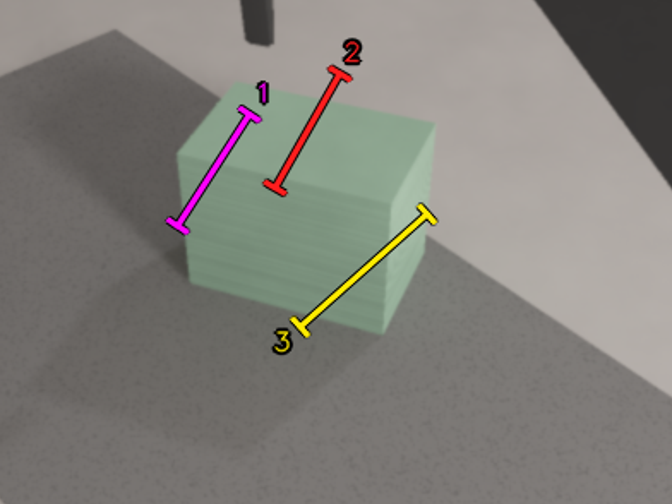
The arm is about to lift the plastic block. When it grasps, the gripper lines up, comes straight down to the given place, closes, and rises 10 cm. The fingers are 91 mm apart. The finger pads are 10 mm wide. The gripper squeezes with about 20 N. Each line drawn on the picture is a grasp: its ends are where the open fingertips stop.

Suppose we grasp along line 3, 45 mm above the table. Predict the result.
It slips out as the fingers close.
